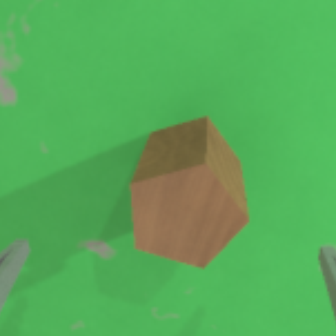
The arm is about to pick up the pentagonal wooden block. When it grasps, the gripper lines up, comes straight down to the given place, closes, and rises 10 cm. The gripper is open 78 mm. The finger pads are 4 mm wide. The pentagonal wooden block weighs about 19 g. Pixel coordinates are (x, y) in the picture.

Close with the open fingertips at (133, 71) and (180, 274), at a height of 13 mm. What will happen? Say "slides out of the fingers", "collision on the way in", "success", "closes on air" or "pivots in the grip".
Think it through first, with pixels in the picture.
Way in: clear.
The fingers overlap it by 28 mm from their tips.
Width at the pads: 25 mm
Once gripped, the pads press on it about 20° from head-on.
Weight: about 19 g
Center of mass: (188, 185), 11 mm horizontally from the middle of where it's gripped
The pads can hold that.
Answer: success
